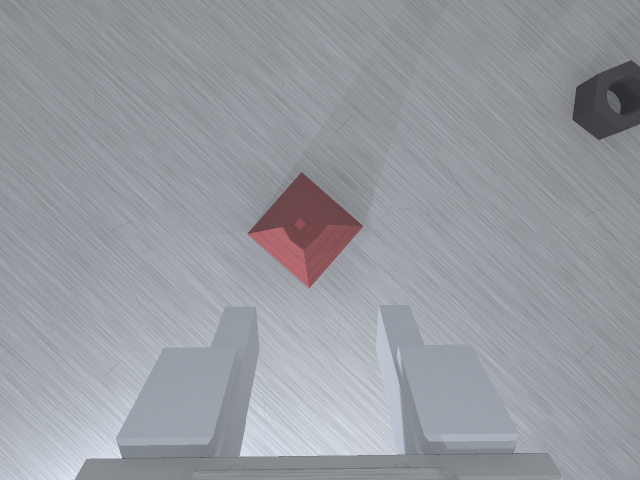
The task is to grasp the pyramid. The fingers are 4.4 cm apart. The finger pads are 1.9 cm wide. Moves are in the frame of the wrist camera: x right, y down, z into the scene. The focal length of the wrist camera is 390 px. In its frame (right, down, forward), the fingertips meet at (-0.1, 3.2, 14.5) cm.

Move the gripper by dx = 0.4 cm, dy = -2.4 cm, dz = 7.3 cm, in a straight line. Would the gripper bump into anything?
Yes

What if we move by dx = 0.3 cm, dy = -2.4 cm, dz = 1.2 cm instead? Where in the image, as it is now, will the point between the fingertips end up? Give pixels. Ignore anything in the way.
(325, 259)

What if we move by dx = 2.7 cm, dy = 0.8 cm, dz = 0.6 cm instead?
(388, 344)
